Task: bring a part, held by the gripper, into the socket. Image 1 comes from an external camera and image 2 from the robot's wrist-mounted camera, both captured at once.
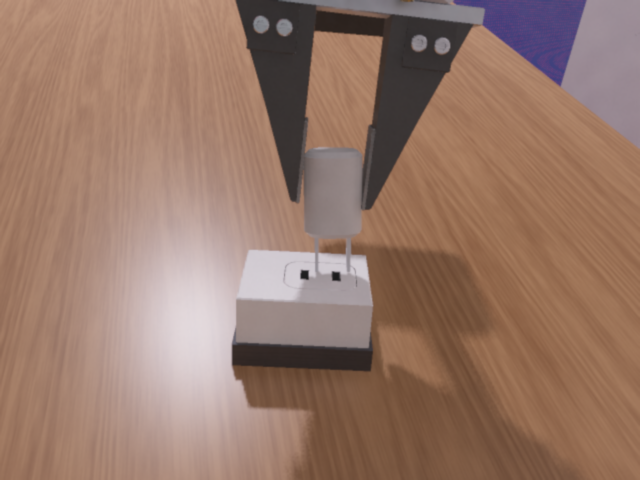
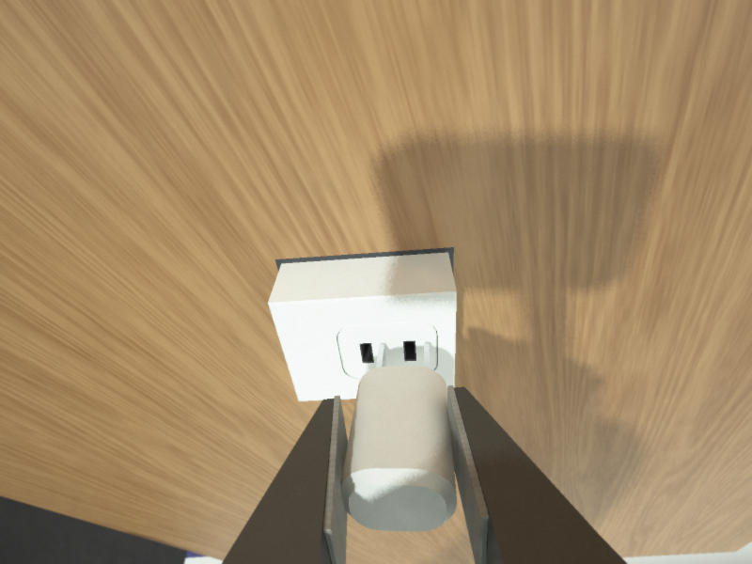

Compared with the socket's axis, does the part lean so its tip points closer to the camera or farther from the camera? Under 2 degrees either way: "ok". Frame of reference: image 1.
Closer
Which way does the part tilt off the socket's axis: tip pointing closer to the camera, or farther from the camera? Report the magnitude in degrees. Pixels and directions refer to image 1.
Closer, 8.5 degrees
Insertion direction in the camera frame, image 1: [-0.05, 0.91, 0.42]
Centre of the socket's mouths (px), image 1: [320, 275]
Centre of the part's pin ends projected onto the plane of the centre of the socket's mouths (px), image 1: [332, 274]
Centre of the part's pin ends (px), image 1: [332, 269]
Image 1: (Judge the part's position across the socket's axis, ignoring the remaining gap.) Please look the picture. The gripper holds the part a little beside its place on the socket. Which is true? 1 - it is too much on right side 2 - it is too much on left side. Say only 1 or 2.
1
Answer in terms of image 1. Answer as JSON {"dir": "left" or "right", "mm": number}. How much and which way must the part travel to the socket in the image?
{"dir": "left", "mm": 4.7}
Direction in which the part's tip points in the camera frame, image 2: [0.09, -0.47, 0.88]
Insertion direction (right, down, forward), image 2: [0.02, -0.60, 0.80]
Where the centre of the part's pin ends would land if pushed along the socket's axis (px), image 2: [404, 347]
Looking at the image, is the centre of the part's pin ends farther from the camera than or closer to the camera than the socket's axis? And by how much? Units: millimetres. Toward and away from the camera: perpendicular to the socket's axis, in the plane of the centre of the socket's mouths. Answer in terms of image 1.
Farther, 1.8 mm
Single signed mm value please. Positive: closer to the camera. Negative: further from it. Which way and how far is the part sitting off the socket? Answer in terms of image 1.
-1.8
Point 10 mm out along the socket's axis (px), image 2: [388, 378]
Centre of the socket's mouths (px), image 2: [388, 352]
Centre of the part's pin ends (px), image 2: [404, 352]
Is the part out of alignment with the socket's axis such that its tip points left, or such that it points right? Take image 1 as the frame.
Right
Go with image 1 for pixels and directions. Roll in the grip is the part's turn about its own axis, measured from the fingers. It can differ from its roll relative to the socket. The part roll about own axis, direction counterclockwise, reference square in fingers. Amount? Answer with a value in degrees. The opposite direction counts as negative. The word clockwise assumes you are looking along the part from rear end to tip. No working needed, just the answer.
0.0
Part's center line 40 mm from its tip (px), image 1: [332, 171]
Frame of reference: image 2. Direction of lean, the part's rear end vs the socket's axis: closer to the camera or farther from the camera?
Closer
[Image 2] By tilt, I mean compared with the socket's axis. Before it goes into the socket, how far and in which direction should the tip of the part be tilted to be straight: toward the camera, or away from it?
8.4° toward the camera
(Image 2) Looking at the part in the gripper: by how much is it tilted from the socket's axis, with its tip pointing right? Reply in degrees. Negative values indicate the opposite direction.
+3.5
